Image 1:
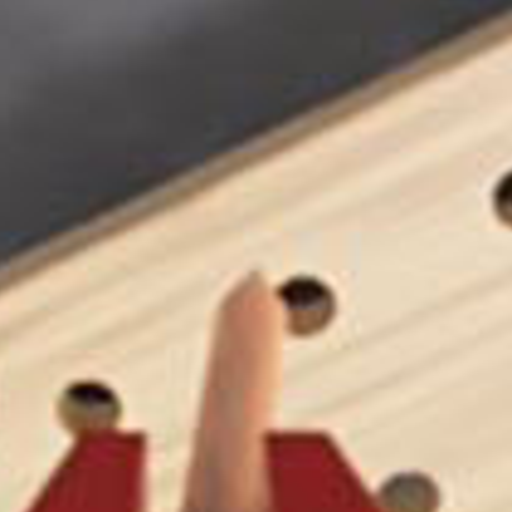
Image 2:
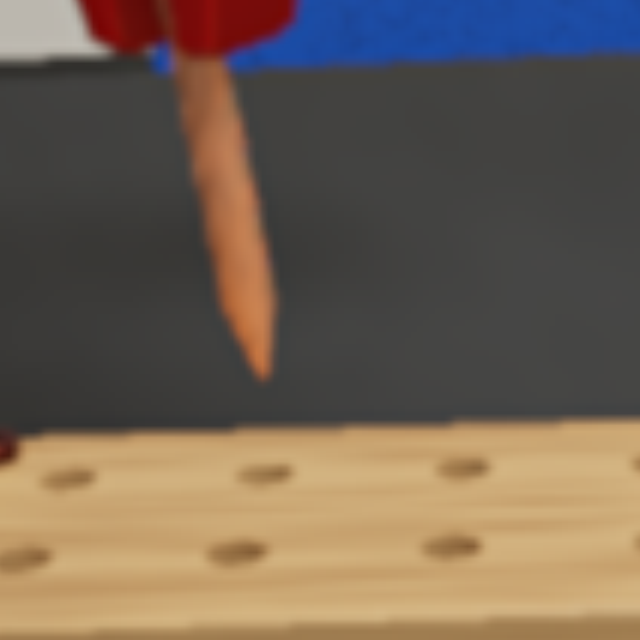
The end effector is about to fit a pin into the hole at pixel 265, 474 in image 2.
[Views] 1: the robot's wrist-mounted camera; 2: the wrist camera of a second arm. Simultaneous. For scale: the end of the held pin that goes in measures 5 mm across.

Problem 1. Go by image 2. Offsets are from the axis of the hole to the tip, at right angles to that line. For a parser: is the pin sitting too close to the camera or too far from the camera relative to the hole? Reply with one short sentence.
It is too far from the camera.
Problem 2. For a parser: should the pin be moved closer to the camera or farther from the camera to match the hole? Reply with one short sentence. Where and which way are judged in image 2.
It should be moved closer to the camera.
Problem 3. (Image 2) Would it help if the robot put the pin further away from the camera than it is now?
No
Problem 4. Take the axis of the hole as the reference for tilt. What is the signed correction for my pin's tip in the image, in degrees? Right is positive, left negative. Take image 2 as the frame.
-7°
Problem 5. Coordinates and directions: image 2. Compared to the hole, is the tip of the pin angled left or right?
Right.
